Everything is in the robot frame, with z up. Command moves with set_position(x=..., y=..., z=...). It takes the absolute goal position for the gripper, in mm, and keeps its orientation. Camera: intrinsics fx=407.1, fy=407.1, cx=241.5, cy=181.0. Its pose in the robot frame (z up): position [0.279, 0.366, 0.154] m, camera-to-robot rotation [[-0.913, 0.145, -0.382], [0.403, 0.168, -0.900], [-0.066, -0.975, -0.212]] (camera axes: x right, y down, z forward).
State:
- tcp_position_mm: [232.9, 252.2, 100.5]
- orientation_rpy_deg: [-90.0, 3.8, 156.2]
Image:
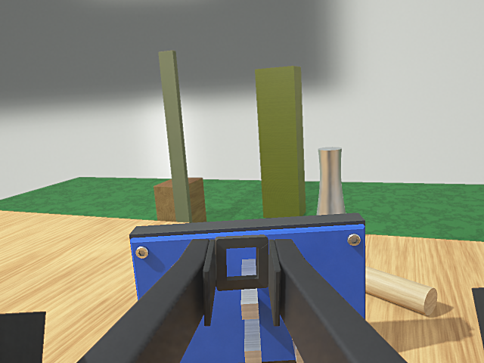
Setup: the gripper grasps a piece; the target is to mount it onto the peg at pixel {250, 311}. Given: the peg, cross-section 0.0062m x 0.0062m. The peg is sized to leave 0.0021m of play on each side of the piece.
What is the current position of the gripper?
[232.9, 252.2, 100.5]
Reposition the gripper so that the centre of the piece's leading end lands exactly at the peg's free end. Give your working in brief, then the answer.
Now at [232.9, 252.2, 100.5]
Move by [-5.5, -8.1, -24.2]
x: 232.9 - 5.5 = 227.4
y: 252.2 - 8.1 = 244.1
z: 100.5 - 24.2 = 76.3
=> set_position(x=227.4, y=244.1, z=76.3)
